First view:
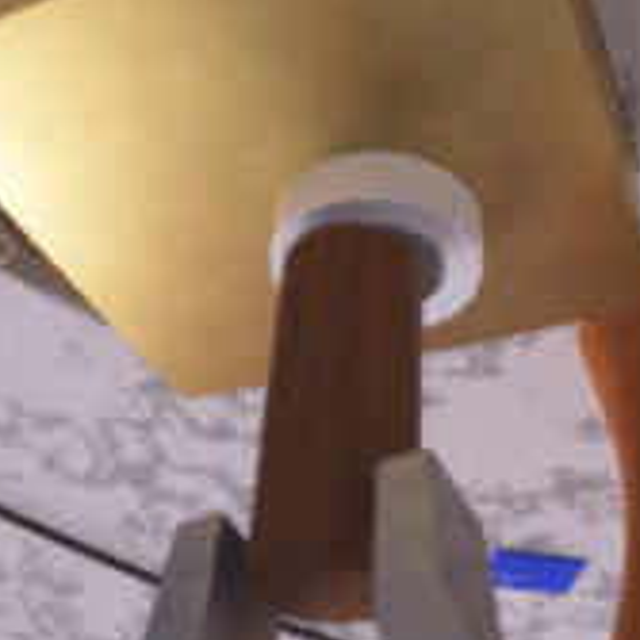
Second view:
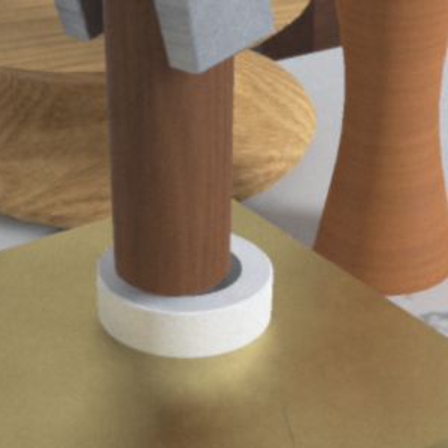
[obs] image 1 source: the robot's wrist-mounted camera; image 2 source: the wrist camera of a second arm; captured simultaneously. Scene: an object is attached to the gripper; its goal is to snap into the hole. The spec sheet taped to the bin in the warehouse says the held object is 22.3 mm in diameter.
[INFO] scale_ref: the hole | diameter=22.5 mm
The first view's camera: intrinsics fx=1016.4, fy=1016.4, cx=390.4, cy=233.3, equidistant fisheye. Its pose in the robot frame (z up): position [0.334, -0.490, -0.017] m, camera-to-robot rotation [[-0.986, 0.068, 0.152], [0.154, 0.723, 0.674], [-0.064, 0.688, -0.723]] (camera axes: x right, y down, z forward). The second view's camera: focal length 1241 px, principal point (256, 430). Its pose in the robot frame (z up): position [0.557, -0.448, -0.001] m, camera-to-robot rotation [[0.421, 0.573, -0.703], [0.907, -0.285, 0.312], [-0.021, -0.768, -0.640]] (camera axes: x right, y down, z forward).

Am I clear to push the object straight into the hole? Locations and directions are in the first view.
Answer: Not yet. Shift the object 3.8 mm right and 3.1 mm farther from the camera. Then slide it straight in.
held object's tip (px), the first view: (353, 262)
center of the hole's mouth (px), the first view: (376, 270)
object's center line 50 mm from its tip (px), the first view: (332, 551)
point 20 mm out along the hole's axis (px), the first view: (370, 372)
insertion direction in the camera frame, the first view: [0.04, -0.74, 0.67]
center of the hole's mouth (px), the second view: (185, 266)
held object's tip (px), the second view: (172, 271)
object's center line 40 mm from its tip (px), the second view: (170, 70)
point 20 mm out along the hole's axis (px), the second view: (185, 172)
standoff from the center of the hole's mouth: 1.2 mm
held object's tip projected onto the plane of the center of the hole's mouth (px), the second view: (172, 277)
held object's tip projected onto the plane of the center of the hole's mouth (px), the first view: (354, 256)
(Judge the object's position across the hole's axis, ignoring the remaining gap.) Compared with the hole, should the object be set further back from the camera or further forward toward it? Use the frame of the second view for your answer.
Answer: Further back
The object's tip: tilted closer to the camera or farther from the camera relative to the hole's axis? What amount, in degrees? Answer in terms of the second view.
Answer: 0 degrees
